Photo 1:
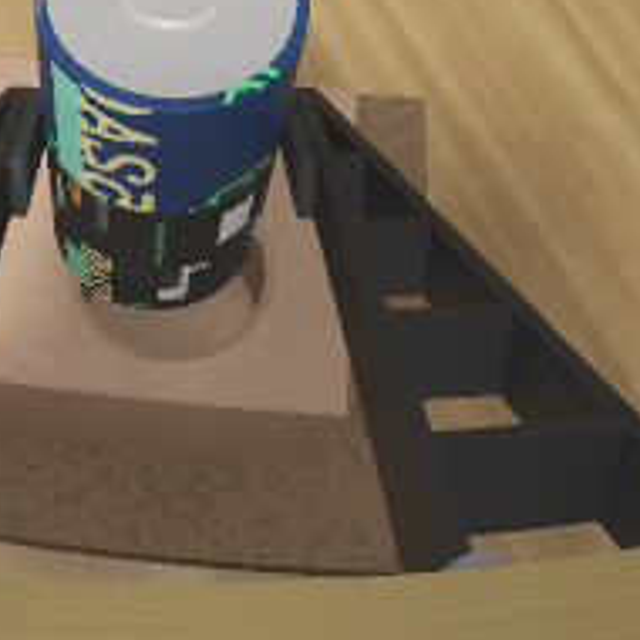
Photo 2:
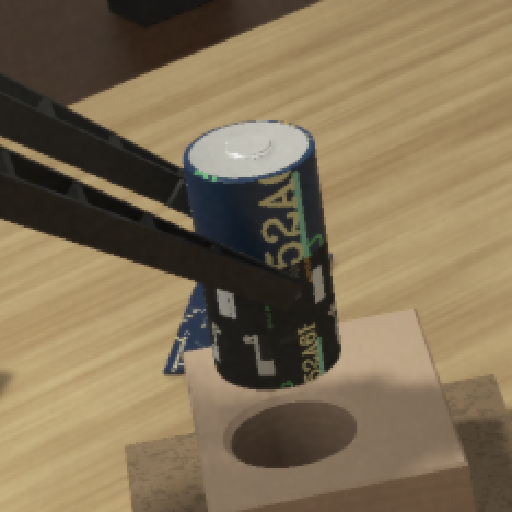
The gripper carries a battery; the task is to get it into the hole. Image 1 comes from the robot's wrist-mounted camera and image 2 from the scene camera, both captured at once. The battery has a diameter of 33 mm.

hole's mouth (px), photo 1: (172, 264)
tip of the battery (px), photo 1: (155, 217)
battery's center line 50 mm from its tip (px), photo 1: (168, 43)
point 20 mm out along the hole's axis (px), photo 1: (173, 218)
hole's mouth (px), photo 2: (292, 429)
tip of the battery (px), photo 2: (278, 356)
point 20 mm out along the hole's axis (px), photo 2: (281, 363)
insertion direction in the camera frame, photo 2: [0.11, 0.88, 0.47]
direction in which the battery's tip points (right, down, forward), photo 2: [0.08, 0.87, 0.49]
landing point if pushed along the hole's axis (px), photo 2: (290, 423)
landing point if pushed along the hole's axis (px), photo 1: (155, 264)
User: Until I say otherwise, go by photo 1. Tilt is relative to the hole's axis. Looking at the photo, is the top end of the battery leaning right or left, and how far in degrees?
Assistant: Right, 2.0°
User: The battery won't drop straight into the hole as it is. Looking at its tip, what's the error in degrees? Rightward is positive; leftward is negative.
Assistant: -2.0°
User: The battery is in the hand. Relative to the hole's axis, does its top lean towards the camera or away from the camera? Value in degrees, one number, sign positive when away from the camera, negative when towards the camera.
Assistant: 1.4
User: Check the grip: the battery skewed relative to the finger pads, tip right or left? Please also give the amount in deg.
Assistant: left, 2.0°
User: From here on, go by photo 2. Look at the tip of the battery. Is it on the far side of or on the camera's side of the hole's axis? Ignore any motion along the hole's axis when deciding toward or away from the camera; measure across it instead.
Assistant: far side
